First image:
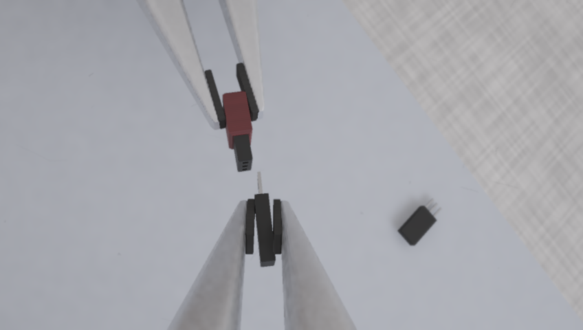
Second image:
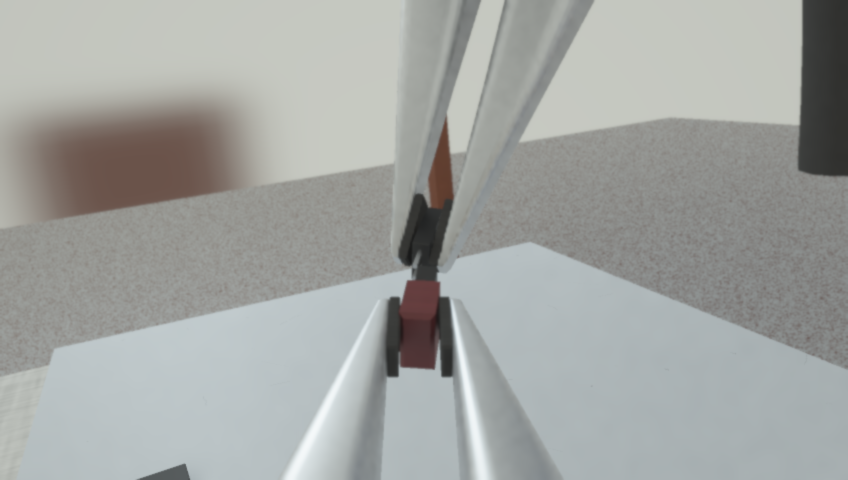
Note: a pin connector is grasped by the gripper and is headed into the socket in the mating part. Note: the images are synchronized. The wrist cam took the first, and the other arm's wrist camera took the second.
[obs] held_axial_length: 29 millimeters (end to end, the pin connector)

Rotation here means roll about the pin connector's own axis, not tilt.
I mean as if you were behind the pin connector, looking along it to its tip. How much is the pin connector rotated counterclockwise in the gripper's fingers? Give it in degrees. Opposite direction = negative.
-1
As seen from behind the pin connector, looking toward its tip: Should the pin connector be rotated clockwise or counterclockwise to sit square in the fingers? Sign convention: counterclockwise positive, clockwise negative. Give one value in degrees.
1
